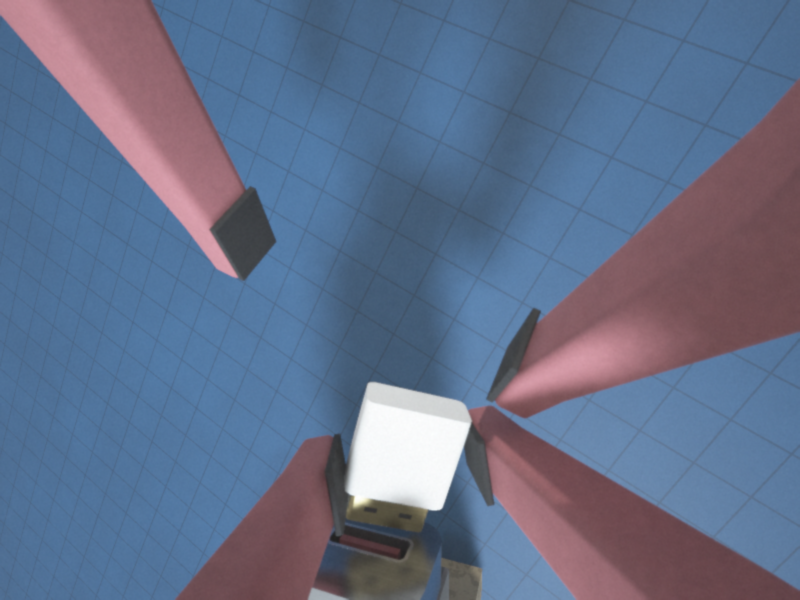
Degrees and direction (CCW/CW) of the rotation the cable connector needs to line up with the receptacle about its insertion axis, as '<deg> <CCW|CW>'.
24 CW

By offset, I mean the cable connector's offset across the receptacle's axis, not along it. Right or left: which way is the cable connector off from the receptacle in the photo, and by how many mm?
Right, 4 mm

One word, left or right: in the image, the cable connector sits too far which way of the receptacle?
right

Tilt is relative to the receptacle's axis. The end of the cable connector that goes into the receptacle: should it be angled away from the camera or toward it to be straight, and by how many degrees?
Toward the camera, 7°

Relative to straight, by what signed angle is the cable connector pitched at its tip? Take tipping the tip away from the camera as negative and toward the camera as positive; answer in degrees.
-7°

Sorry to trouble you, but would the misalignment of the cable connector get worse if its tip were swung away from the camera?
Yes

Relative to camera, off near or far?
Far

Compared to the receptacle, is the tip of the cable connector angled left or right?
Left.

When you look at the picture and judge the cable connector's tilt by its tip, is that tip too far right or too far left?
The tip is too far left.
